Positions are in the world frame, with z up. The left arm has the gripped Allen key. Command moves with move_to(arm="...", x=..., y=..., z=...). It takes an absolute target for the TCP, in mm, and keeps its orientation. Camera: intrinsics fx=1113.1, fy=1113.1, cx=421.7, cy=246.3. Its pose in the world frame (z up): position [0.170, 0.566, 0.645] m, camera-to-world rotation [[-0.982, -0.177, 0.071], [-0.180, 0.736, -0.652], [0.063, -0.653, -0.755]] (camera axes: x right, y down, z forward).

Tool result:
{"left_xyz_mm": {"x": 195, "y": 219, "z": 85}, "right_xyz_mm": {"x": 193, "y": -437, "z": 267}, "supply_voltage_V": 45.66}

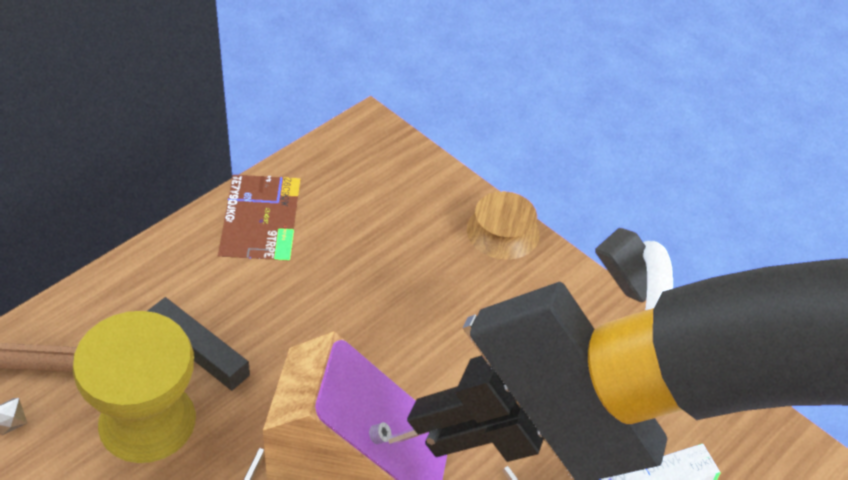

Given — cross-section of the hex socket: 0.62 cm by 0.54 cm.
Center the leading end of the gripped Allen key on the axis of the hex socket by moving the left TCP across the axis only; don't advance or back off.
move_to(arm="left", x=195, y=211, z=85)
